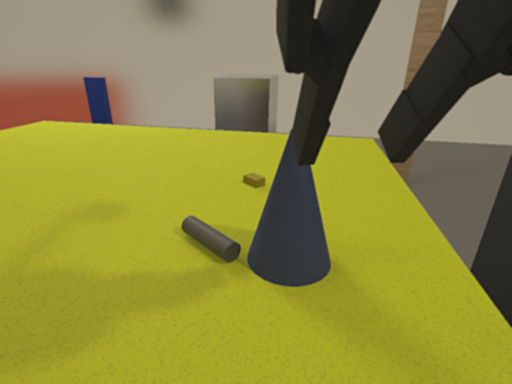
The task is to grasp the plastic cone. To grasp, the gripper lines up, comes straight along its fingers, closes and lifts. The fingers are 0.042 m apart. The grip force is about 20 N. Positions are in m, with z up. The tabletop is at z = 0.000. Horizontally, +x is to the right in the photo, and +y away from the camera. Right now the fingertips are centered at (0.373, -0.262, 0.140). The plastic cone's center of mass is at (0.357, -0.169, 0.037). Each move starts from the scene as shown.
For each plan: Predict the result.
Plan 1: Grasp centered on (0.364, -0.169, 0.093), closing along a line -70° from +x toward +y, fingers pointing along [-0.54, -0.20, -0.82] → It's held firmly, and lifts cleanly.
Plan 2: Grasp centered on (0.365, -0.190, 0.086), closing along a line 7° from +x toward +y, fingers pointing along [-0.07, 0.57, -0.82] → A finger catches its edge, and pushes it aside.
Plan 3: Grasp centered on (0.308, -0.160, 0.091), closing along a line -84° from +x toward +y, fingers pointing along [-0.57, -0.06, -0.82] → A finger catches its edge, and pushes it aside.
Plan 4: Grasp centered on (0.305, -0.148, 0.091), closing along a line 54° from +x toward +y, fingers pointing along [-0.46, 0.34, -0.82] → The fingers miss it, and close on air.
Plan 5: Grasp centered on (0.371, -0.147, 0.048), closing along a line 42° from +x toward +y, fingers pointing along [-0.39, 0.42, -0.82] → A finger hits the plastic cone on the way in.
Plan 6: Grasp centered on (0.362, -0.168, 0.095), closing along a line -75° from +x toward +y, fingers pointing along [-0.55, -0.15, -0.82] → It's held firmly, and lifts cleanly.
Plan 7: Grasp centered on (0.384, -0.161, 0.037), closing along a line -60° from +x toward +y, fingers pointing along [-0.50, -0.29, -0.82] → A finger hits the plastic cone on the way in.
